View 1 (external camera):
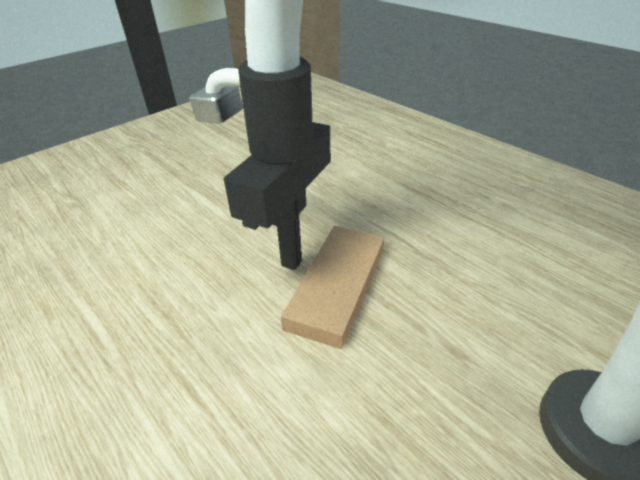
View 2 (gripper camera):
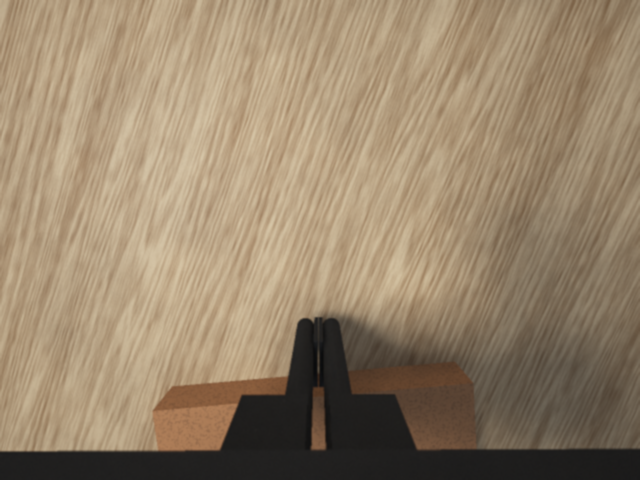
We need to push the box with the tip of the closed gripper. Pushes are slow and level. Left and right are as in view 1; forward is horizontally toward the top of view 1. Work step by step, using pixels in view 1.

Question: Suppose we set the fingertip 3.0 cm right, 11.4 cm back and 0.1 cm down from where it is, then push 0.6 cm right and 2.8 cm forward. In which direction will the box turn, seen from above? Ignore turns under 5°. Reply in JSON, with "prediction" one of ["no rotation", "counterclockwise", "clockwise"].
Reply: Center of mass: (337, 280)
Path: (318, 351) to (324, 326)
The line of the push goes through the center of mass.
That leaves almost no lever to turn it.
Answer: {"prediction": "no rotation"}
